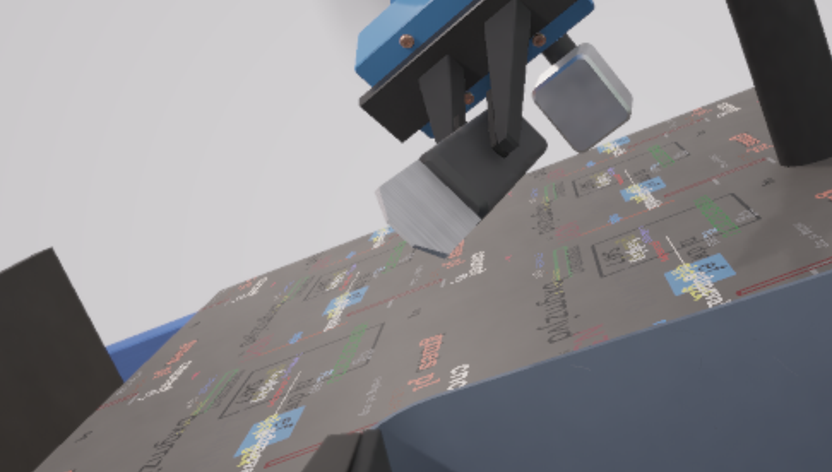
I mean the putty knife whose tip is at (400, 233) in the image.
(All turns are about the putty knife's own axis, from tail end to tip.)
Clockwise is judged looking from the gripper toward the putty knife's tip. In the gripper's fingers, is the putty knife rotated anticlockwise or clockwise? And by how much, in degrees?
8° clockwise
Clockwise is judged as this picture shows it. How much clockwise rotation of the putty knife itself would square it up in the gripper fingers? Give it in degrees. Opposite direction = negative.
8
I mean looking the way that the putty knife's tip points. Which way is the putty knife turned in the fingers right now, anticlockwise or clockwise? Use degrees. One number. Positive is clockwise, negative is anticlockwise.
8
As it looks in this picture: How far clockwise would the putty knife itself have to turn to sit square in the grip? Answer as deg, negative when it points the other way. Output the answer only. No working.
8
